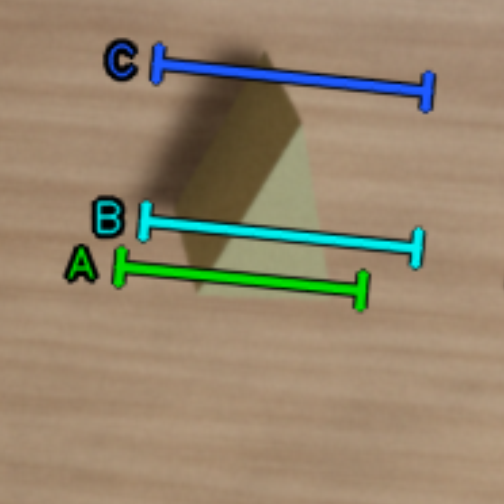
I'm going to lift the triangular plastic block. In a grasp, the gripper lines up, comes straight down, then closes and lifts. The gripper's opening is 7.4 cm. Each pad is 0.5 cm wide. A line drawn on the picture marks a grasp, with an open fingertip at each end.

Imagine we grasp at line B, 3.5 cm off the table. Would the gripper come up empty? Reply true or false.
true
